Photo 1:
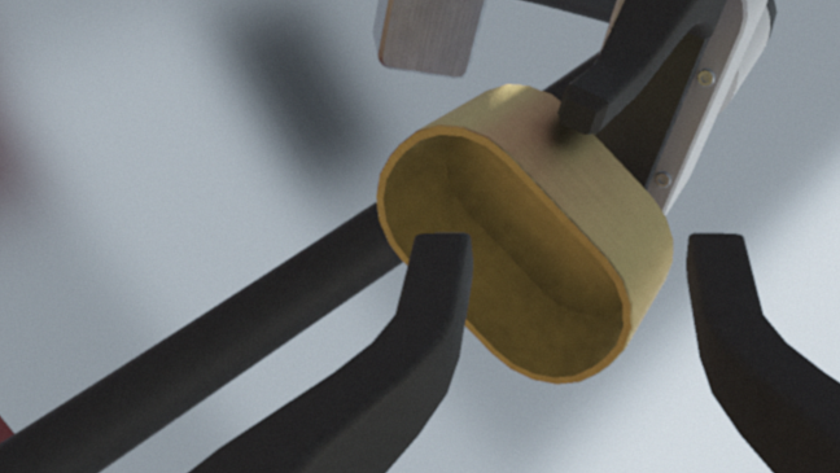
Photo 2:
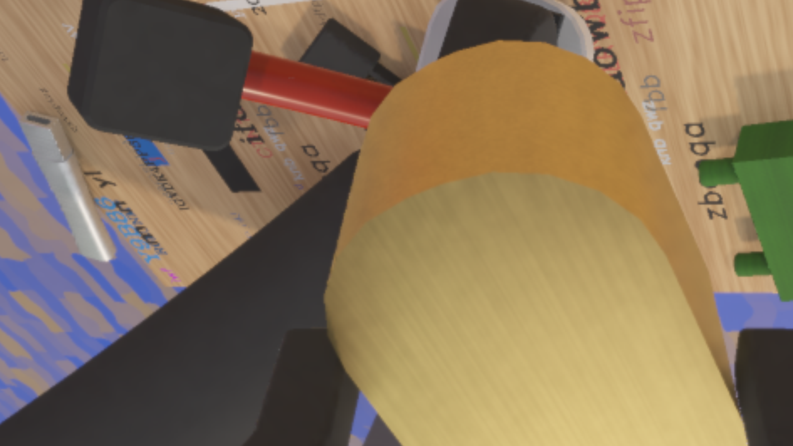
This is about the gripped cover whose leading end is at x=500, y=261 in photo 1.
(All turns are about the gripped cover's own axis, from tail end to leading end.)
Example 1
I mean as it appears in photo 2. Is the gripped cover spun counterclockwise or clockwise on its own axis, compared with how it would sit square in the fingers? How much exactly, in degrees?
counterclockwise, 24°
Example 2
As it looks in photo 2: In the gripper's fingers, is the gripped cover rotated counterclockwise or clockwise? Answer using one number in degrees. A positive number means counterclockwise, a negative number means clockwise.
+24
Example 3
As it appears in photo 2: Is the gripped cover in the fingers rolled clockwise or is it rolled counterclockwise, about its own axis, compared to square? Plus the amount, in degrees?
counterclockwise, 24°
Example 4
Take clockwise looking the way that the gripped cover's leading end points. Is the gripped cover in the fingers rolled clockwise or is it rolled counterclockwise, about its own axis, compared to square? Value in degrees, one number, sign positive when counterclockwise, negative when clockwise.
+24
